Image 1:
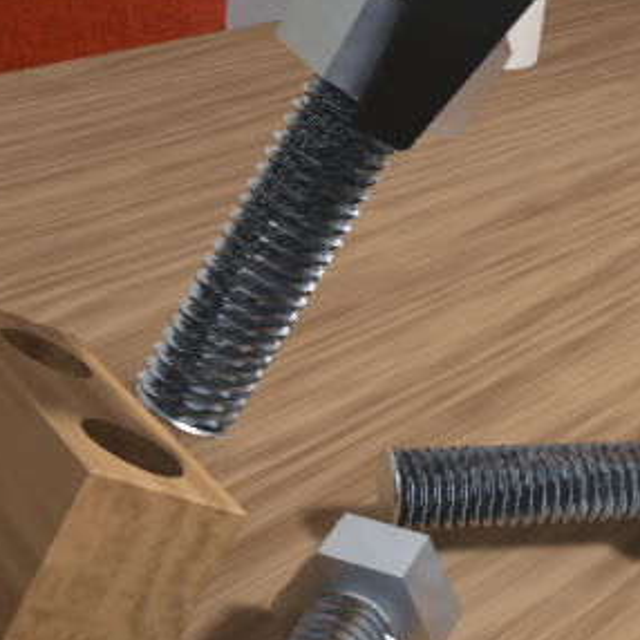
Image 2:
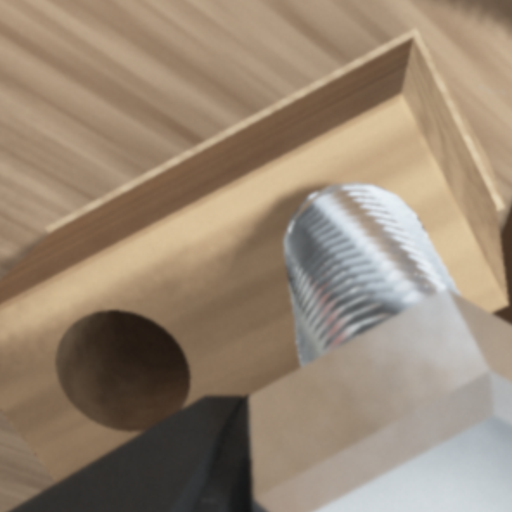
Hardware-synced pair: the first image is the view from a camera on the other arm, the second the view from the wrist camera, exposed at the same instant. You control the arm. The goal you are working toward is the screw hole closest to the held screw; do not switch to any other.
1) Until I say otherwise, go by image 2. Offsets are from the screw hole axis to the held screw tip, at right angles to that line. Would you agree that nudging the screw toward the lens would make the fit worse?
Yes
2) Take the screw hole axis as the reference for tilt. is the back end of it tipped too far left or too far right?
right
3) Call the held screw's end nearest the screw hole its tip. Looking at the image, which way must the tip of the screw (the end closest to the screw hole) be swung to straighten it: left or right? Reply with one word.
right
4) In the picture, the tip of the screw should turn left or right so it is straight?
right
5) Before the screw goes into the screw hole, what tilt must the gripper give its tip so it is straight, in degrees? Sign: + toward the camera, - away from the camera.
+3°
